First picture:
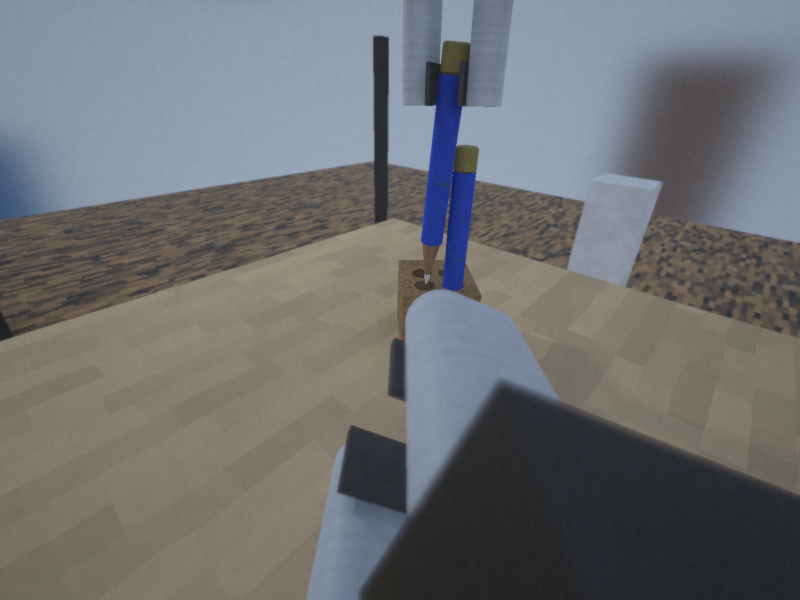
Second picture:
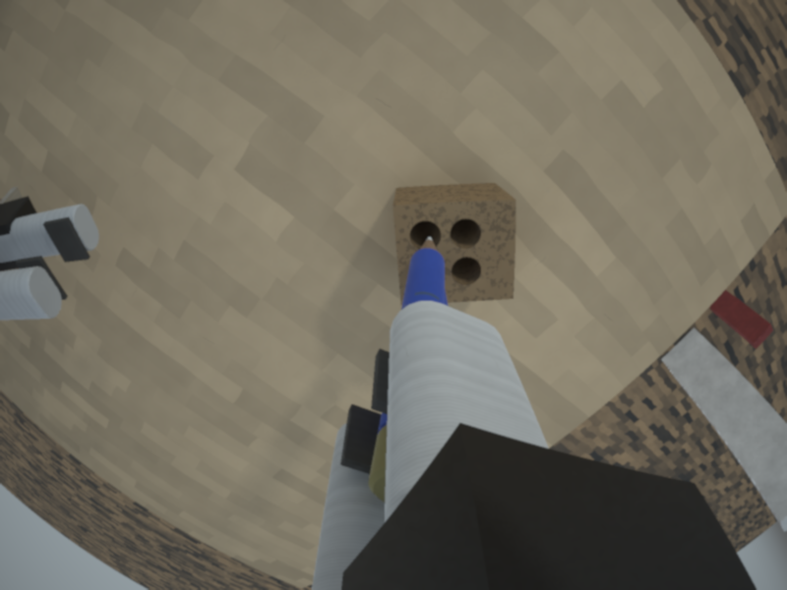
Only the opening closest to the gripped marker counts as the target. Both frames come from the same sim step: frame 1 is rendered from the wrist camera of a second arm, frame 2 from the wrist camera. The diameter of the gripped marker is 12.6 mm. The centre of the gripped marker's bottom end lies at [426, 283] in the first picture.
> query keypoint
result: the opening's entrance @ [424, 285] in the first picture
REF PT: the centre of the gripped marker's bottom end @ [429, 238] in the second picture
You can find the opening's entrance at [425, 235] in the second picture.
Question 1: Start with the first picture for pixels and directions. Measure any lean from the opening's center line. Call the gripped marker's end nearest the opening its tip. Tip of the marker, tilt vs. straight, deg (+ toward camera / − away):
-4°
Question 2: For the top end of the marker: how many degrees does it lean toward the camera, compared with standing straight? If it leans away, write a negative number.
+4°
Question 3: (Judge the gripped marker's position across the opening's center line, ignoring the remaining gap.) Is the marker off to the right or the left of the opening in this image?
The right
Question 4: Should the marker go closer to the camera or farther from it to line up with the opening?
Closer
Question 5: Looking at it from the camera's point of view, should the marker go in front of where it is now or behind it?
front
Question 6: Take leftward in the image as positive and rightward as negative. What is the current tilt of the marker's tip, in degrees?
3°
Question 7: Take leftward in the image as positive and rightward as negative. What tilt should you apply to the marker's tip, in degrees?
-3°
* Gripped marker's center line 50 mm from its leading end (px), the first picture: [436, 205]
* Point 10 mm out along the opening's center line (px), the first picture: [425, 270]
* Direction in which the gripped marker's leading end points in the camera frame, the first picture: [-0.08, 0.82, 0.56]
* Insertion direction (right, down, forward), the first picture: [-0.03, 0.86, 0.50]
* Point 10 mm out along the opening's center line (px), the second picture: [426, 242]
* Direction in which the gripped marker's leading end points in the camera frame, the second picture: [0.10, -0.47, 0.88]
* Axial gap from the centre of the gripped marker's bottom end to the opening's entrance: 0.6 mm
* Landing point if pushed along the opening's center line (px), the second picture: [429, 237]
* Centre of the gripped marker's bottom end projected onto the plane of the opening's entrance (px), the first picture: [426, 284]
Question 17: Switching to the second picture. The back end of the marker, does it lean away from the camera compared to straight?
Yes
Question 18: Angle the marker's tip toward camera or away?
away
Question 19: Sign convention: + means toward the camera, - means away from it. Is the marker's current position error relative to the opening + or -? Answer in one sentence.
The error is -.
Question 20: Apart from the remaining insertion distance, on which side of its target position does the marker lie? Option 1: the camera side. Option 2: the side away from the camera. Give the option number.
2
